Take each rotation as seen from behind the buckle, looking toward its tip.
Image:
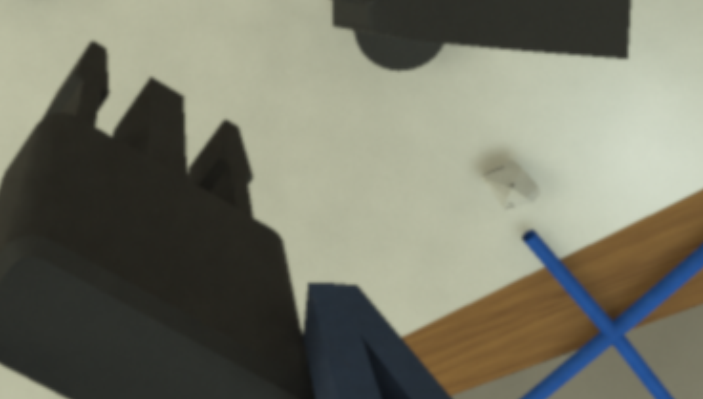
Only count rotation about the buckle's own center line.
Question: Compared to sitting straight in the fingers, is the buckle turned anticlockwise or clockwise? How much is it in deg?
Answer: 31 degrees clockwise
